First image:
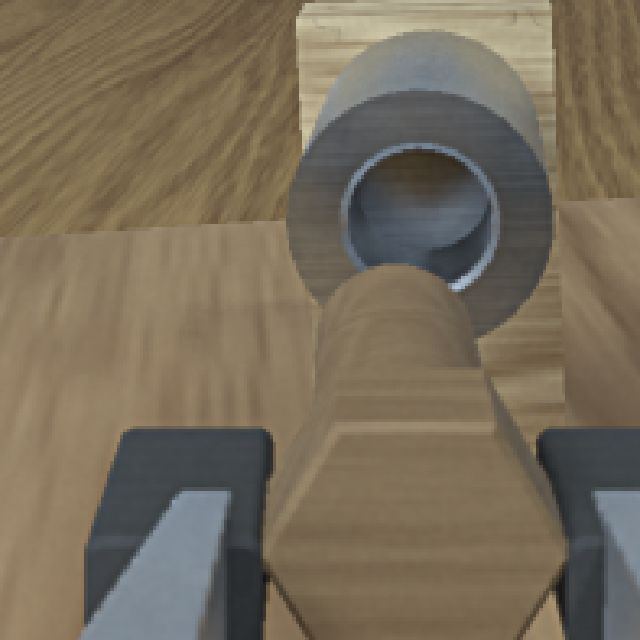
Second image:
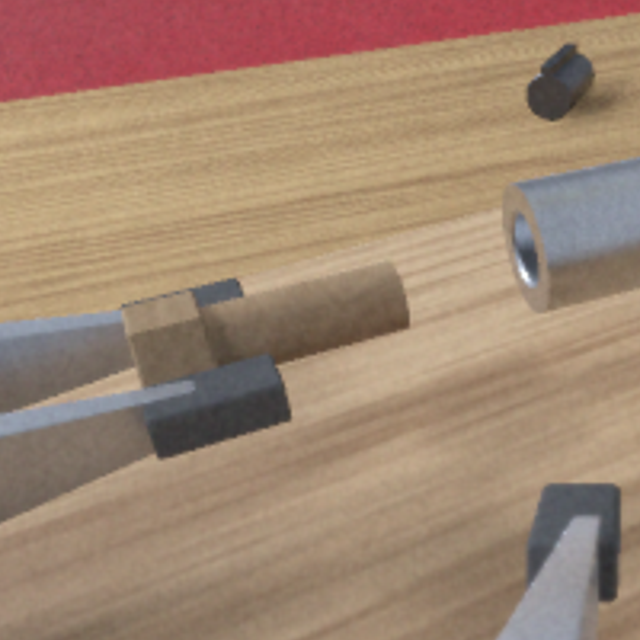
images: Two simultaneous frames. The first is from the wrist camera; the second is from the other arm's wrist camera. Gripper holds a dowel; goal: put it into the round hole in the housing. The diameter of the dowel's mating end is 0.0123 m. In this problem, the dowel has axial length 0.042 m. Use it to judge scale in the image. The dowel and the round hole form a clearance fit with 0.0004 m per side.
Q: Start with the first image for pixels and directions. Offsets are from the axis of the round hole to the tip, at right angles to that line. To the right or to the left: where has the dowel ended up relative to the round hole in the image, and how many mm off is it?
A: To the left, 1.3 mm
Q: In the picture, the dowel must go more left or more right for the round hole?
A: More right
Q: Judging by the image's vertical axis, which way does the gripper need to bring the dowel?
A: Up
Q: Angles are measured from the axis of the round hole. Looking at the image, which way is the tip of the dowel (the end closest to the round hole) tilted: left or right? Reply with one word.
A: left
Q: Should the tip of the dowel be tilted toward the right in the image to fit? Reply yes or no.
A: yes
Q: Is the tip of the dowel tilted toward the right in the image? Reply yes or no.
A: no
